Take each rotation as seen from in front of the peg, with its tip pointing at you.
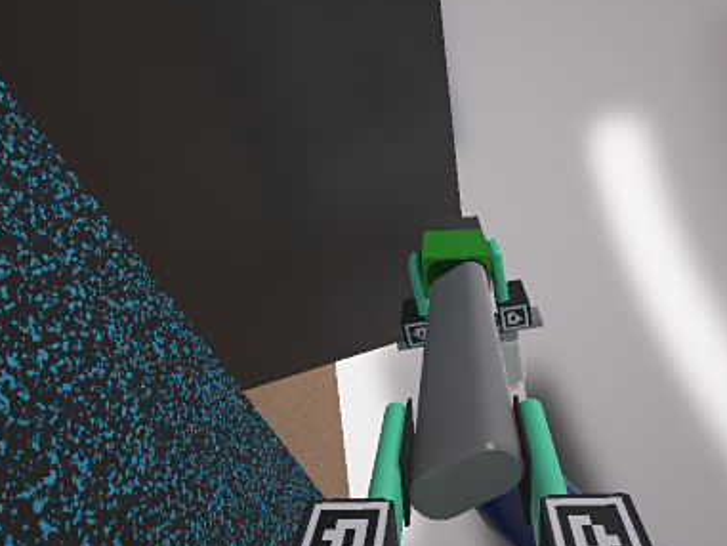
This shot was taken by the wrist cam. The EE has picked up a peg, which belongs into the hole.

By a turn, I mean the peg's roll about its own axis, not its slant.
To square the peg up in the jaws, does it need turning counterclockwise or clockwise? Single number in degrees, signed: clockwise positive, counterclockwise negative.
-31
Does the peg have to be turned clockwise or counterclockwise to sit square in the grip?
Counterclockwise
